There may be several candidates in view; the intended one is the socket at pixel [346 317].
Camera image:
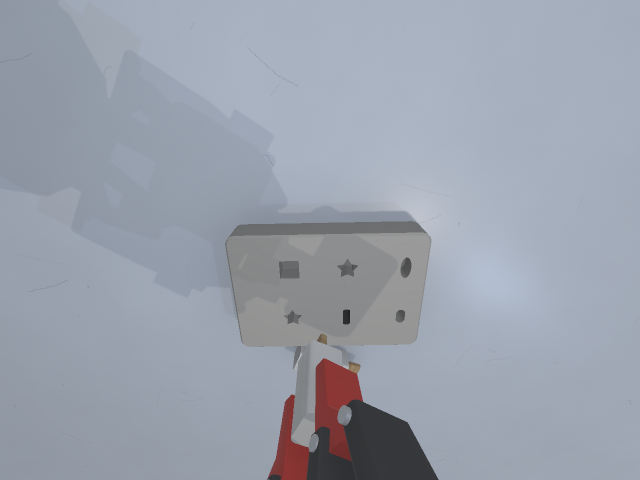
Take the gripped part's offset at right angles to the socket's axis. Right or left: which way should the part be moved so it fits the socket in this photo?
right

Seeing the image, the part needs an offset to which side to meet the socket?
The right

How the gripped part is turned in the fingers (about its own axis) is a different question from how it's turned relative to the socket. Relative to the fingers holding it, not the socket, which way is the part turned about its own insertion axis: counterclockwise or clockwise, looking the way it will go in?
Counterclockwise

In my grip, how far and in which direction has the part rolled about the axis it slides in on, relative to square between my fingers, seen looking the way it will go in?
8.0° counterclockwise

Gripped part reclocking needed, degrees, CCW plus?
-8.0°

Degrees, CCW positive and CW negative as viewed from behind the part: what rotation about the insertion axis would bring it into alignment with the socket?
26.2°

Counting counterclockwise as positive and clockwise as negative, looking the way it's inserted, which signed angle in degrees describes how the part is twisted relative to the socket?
-26.2°

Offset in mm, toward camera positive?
10 mm

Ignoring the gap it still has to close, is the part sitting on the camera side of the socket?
Yes
